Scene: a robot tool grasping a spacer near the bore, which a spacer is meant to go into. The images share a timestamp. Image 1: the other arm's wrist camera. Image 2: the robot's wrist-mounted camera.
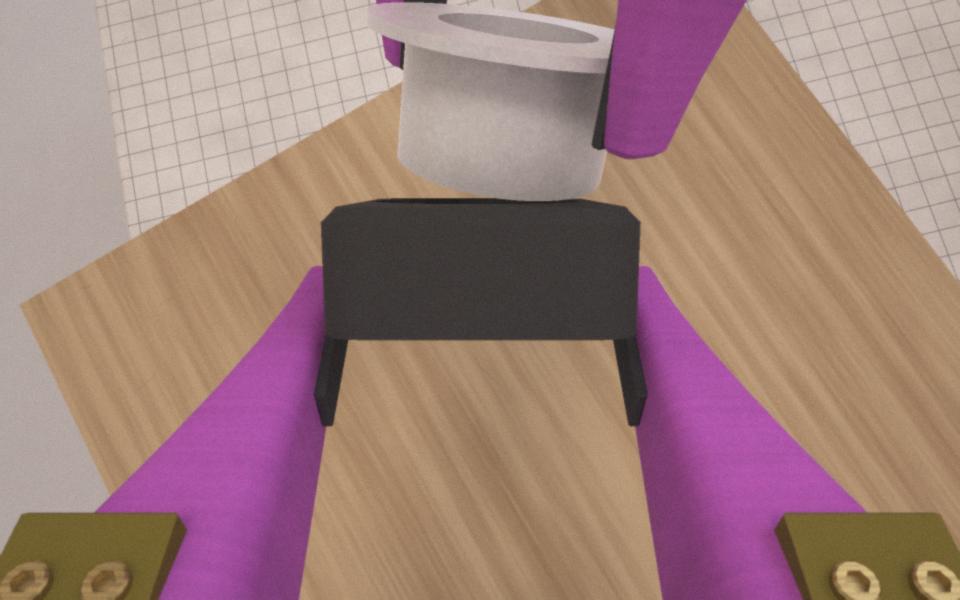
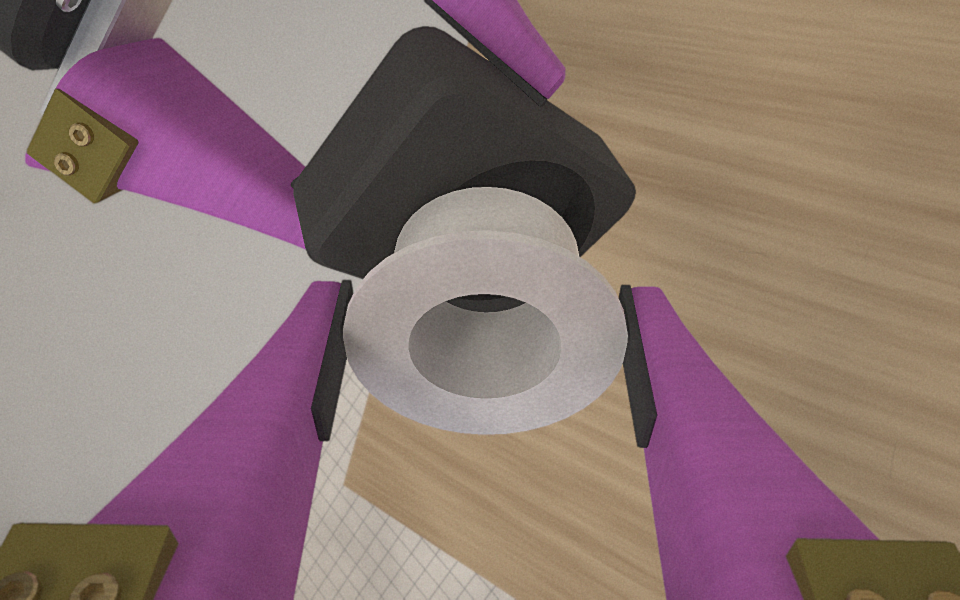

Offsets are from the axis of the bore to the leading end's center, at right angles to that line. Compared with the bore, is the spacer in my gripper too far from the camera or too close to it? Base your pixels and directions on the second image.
It's too close to the camera.
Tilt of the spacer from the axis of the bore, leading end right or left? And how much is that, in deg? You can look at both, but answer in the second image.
15 deg right
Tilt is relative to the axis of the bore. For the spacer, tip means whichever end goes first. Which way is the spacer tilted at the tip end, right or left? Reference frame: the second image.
Right
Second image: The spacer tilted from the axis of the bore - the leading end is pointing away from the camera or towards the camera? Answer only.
Away
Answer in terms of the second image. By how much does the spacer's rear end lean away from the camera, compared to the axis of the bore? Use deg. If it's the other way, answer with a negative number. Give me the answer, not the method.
-12
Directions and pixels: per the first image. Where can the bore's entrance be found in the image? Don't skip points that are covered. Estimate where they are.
(477, 200)
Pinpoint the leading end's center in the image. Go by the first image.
(499, 163)
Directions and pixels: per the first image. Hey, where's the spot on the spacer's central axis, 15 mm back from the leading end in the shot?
(511, 78)
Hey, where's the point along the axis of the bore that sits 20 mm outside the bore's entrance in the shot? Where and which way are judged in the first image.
(477, 91)
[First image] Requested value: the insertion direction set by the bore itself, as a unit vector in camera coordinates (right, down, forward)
[0.00, 0.99, 0.17]
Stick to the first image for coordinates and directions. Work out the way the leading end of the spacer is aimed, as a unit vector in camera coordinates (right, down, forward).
[-0.12, 0.87, 0.47]
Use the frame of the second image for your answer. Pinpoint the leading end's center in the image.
(486, 264)
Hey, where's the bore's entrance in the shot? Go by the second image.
(508, 236)
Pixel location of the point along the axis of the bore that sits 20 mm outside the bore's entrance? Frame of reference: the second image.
(543, 307)
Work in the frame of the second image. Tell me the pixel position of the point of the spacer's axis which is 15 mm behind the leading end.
(485, 317)
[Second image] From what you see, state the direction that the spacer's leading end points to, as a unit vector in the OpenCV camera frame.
[0.02, -0.69, 0.73]
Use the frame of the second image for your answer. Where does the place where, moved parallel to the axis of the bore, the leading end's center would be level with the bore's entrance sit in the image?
(476, 241)
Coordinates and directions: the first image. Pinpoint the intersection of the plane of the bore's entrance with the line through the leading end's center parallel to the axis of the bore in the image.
(499, 201)
